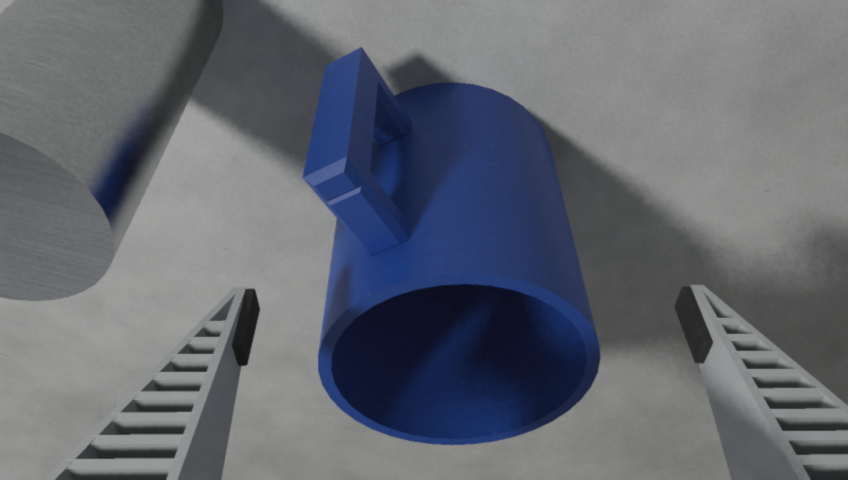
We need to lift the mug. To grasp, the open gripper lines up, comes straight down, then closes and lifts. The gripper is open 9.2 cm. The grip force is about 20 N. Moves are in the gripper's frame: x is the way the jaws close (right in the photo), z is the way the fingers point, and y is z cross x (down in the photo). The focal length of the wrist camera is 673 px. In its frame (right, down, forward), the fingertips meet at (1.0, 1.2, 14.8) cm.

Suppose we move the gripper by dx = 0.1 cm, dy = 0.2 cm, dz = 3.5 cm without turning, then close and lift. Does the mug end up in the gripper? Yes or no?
Yes

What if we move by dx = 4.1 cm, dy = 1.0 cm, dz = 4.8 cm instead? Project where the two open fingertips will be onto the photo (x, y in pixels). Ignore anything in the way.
(437, 193) and (764, 192)
